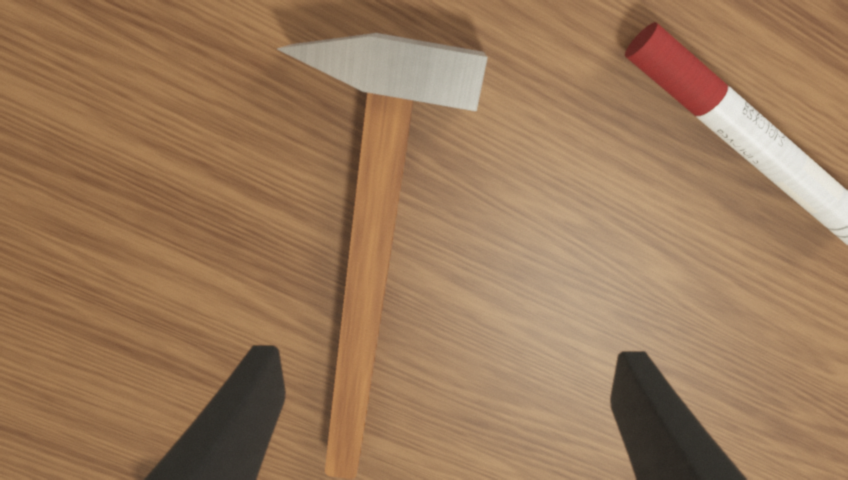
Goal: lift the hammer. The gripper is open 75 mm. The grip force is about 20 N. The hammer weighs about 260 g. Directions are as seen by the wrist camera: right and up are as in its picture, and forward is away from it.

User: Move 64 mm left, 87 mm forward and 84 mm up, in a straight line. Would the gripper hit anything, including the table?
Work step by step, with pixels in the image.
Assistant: Path of the gripper's tip: (445, 374) to (275, 105)
Height above the table: 139 mm to 27 mm
Nothing is in the way.
Answer: No
